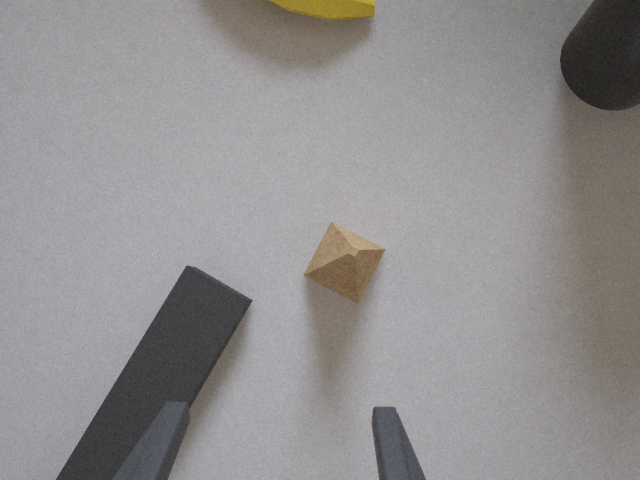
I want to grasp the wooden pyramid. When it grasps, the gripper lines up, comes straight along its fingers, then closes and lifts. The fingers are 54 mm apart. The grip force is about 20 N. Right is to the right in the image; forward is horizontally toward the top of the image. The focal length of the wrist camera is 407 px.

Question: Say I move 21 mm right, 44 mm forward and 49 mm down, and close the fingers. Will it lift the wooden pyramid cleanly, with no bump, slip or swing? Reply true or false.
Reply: false
